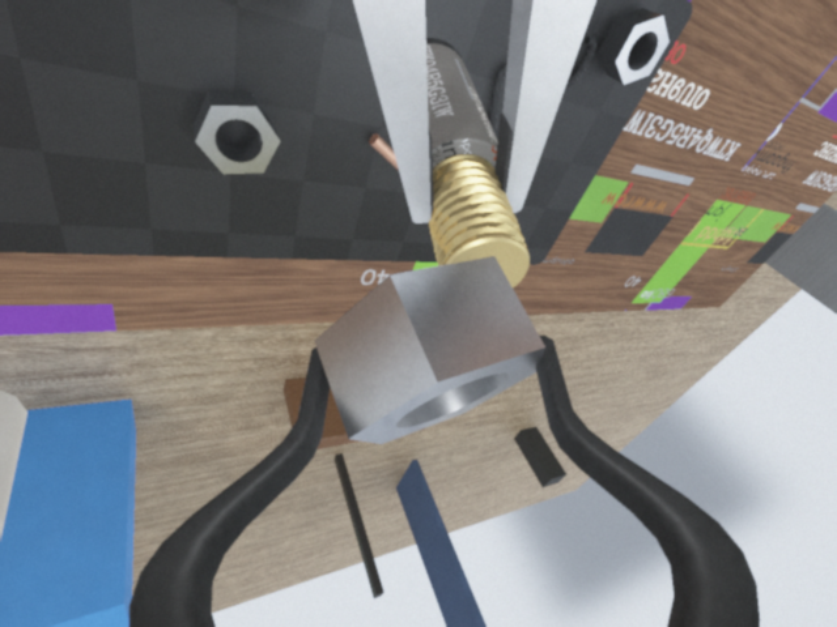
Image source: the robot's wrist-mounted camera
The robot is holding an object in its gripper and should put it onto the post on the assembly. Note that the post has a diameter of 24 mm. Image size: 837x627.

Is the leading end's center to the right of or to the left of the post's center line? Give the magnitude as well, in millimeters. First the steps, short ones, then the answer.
Leading end at (414, 315), post at (486, 273)
Gap along the axis ≈ 16.5 mm
Pushed straight on, it lands at (406, 261)
Its miss has a component of 75.3 px to the left
Scale that way ≈ 4.04 px/mm
Offset = 75.3 / 4.04 = 18.6 mm
Answer: left, 18.6 mm
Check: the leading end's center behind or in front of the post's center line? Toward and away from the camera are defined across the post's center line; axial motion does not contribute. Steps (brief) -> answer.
Leading end at (414, 315), post at (486, 273)
Gap along the axis ≈ 16.5 mm
Pushed straight on, it lands at (406, 261)
Its miss has a component of 30.1 px toward the viewer
Scale that way ≈ 2.74 px/mm
Offset = 30.1 / 2.74 = 11.0 mm
Answer: in front
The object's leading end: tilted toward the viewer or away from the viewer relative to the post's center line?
toward
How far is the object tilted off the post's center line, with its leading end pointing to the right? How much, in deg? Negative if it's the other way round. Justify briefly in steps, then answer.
Leading end at (414, 315)
20 mm back along its center line: (452, 399)
If it were straight, that would be at (428, 398)
The difference has a component of 21.5 px to the right
At about 5.1 px/mm, that's 21.5 / 5.1 = 4.2 mm
Its tail end leans asin(4.2 / 20) = 12° that way, so its leading end points to the left
Answer: -12
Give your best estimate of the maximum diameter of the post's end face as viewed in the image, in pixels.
86 px
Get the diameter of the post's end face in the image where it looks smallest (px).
55 px
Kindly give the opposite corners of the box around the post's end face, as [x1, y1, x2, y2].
[444, 241, 528, 300]
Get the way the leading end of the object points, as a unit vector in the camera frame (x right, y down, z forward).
[-0.39, -0.85, 0.35]
